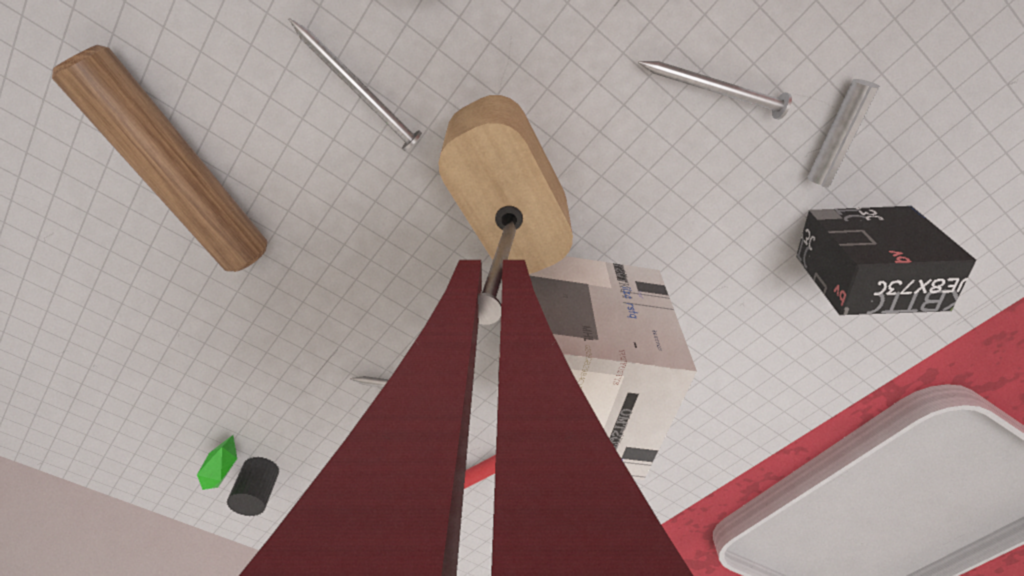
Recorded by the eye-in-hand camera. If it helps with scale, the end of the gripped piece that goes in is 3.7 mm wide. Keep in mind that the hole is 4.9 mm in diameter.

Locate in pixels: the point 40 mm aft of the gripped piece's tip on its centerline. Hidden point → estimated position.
[490, 291]

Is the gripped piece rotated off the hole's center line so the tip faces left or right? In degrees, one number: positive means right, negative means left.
8

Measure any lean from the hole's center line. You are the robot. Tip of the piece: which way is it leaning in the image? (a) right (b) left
a

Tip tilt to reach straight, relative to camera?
4° toward the camera.

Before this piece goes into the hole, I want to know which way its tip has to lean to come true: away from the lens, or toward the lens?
Toward the lens

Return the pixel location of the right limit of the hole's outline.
[517, 220]

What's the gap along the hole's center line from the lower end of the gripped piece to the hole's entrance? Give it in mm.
1.7 mm

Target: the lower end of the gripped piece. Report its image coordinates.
[512, 222]
